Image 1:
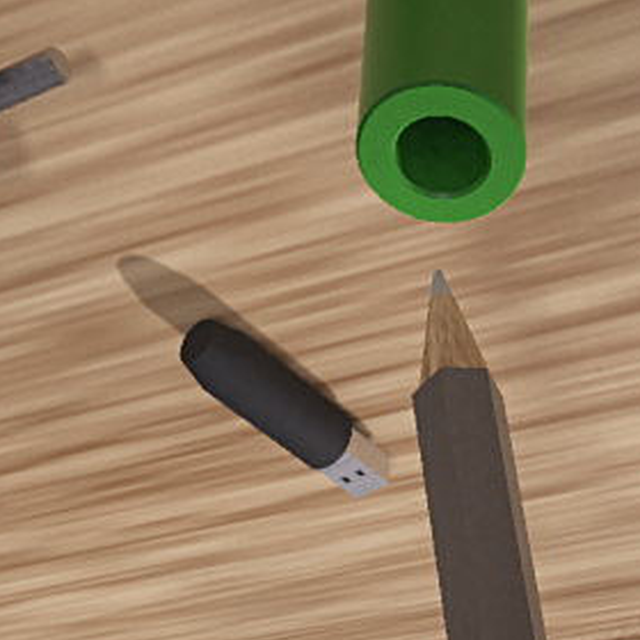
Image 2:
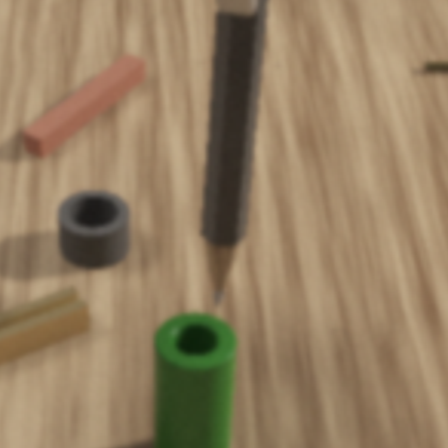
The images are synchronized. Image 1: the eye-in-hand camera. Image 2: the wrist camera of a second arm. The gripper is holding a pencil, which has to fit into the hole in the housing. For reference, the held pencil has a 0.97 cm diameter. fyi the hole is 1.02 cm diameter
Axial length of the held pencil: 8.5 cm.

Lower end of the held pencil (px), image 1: [437, 272]
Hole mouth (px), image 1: [441, 158]
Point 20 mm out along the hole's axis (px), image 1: [435, 300]
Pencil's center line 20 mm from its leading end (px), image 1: [461, 419]
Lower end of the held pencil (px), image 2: [217, 305]
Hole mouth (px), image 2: [195, 339]
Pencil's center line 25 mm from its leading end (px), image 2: [226, 201]
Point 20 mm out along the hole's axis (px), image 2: [197, 269]
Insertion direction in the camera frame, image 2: [-0.01, 0.68, 0.73]
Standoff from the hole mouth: 12 mm
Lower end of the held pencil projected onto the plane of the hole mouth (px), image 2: [215, 344]
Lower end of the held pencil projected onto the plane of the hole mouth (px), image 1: [441, 193]

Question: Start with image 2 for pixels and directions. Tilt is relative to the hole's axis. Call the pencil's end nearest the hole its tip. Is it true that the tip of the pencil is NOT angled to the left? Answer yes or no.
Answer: no

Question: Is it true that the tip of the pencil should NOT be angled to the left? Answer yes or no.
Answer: yes

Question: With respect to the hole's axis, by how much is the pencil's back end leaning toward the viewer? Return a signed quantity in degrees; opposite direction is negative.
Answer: -9

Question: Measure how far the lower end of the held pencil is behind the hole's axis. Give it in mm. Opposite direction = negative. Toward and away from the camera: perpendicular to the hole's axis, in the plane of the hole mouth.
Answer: -1

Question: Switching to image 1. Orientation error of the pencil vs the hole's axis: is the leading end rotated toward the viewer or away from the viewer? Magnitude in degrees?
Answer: 1 degree away
